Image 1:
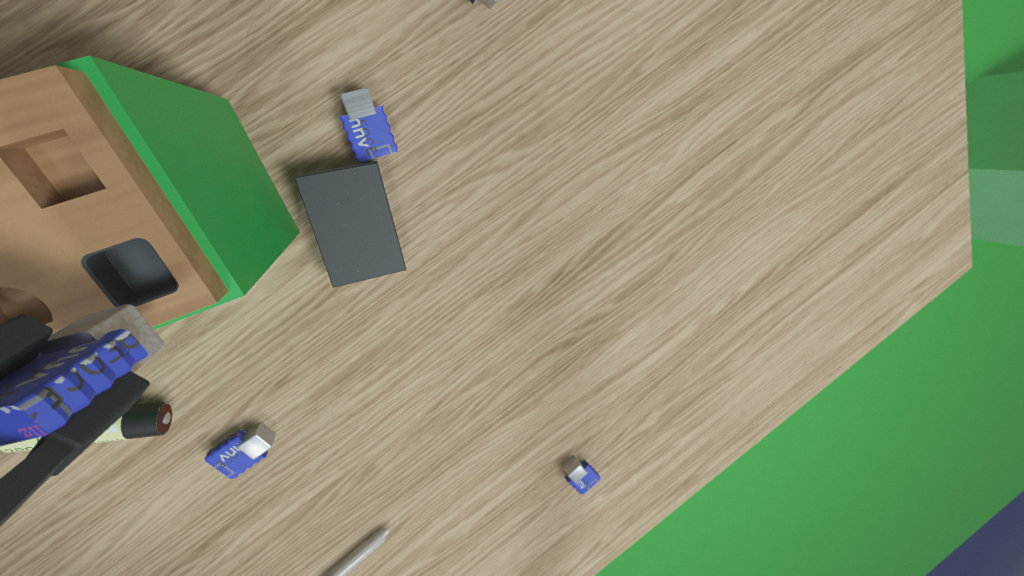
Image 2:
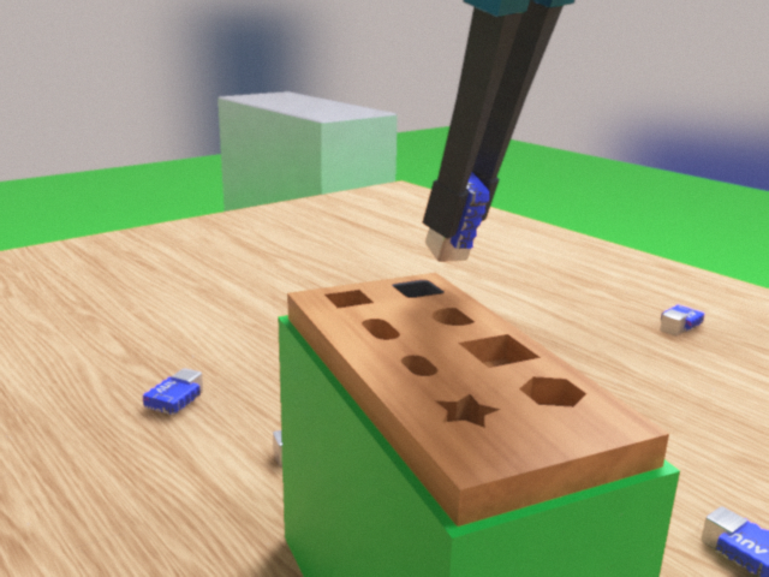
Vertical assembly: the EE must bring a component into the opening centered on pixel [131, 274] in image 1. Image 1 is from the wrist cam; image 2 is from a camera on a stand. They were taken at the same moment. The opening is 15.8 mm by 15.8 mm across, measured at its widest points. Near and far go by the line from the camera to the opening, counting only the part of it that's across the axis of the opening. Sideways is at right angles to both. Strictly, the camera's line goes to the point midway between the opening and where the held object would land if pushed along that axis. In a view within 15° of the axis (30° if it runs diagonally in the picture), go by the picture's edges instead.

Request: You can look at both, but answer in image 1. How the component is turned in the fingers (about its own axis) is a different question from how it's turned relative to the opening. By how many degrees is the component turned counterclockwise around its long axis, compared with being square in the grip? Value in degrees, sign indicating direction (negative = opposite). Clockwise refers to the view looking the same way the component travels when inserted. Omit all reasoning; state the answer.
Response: -28.4
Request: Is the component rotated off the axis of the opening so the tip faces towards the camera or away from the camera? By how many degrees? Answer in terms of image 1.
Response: Towards, 17.7 degrees
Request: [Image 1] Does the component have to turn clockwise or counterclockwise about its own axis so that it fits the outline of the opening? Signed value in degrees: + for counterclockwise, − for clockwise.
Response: 1.6
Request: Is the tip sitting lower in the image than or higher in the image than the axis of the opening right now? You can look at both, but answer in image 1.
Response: Lower
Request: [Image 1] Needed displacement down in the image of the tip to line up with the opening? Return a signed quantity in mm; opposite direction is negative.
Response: -10.8
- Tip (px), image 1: [127, 330]
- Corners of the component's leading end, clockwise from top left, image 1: [85, 315], [132, 303], [166, 345], [122, 356]
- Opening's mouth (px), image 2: [417, 288]
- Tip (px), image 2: [445, 251]
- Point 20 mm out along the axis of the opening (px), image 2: [419, 240]
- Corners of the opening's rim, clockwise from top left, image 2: [391, 284], [426, 279], [445, 292], [408, 298]
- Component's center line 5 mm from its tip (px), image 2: [449, 241]
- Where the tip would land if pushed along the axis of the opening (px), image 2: [444, 285]
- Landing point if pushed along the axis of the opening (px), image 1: [154, 310]
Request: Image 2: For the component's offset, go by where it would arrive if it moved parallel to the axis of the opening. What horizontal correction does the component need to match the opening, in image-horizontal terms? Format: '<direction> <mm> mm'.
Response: left 10.3 mm
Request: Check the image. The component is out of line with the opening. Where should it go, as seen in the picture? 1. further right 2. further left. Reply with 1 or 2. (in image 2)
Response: 2
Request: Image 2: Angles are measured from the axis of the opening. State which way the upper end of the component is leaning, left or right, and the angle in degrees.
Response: Right, 11.6 degrees
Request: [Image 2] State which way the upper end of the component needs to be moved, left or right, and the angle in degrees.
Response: Left, 11.6 degrees
